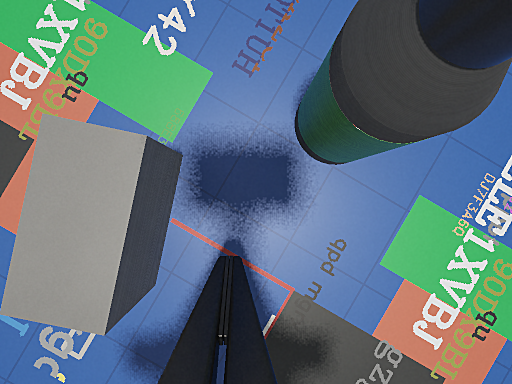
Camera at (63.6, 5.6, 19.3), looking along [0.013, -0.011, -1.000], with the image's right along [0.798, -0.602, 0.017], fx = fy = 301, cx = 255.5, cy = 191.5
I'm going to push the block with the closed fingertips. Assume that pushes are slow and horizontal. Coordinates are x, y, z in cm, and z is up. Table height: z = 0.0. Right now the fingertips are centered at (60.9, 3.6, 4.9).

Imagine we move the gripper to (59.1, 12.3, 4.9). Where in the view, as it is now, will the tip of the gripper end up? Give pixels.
(90, 135)

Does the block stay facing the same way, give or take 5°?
No.
